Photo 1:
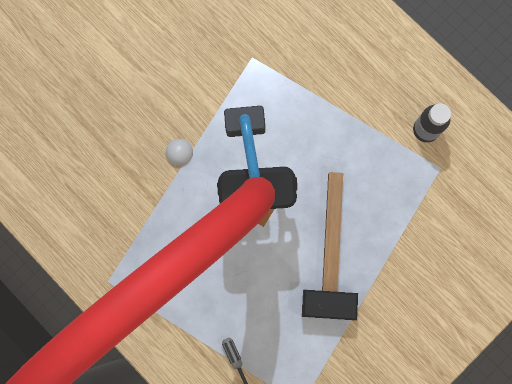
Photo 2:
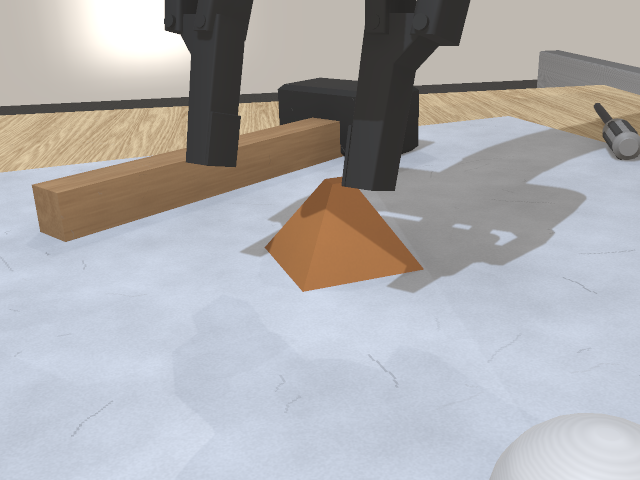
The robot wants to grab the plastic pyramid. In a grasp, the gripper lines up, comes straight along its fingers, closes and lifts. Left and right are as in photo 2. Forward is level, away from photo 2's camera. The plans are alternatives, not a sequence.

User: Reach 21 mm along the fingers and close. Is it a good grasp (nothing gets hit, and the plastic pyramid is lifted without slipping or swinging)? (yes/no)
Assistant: no

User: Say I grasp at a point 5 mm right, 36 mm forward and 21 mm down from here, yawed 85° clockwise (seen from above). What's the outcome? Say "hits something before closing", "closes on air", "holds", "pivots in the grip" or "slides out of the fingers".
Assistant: slides out of the fingers

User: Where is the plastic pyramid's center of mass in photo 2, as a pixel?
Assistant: [339, 235]

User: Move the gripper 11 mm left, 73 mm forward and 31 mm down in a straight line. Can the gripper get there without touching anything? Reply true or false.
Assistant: false

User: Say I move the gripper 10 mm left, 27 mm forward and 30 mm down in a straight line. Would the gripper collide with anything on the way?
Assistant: Yes.
